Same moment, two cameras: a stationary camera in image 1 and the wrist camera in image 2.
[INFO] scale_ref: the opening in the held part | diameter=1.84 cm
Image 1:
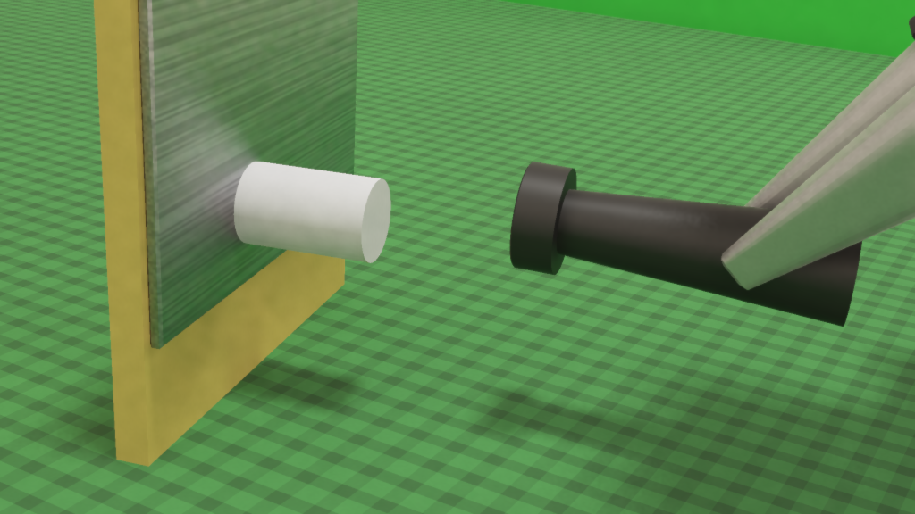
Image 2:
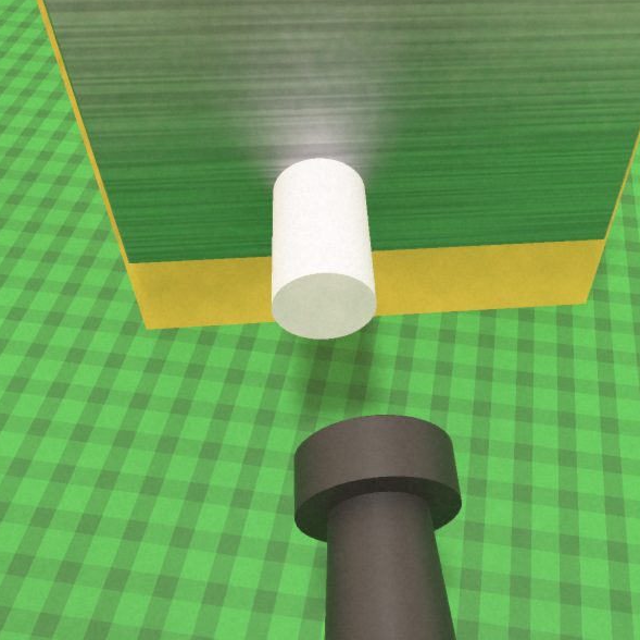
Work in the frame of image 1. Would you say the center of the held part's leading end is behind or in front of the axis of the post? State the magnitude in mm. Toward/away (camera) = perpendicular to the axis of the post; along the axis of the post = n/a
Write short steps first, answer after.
Image 1: leading end at x=523, y=214, post at x=376, y=221
Image 2: leading end at x=373, y=453, post at x=324, y=307
Let g be the gap along the axis, d the offset away from image 1's camera, and s the offset downward in image 1
s ≈ -5.6 mm
In image 1 it looks 28.4 mm out along the axis: 0.95 g + 0.32 d = 28.4
In image 2 it looks 5.7 mm across the axis (right is positive): 0.95 d - 0.33 s = 5.7
Solving: g = 28.5 mm, d = 4.1 mm
=> 4.1 mm behind
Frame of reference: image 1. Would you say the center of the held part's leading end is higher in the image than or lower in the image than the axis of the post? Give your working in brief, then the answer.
Leading end at x=523, y=214, post at x=376, y=221
Gap along the axis ≈ 28.6 mm
Pushed straight on, it lands at x=386, y=194
Its miss has a component of 27.5 px toward the top of the picture
Scale that way ≈ 4.96 px/mm
Offset = 27.5 / 4.96 = 5.5 mm
=> Higher
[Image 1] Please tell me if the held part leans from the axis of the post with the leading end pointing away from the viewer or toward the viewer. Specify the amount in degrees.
1° toward
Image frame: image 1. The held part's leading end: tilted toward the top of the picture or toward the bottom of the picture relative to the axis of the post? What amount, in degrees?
2° up
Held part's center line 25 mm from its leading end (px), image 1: x=649, y=236
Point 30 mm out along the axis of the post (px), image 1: x=521, y=243
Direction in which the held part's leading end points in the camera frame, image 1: [-0.96, -0.18, 0.24]
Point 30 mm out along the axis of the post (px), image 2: x=332, y=480
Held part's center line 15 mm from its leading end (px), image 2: x=383, y=567
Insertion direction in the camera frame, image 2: [-0.10, -0.73, 0.68]
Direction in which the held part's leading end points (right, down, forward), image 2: [-0.10, -0.75, 0.66]
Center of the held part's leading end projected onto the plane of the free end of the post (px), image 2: x=359, y=290
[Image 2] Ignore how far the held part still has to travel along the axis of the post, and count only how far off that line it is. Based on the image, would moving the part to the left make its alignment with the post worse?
No
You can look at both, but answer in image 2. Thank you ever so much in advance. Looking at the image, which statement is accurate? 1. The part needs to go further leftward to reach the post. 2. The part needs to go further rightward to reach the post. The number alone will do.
1
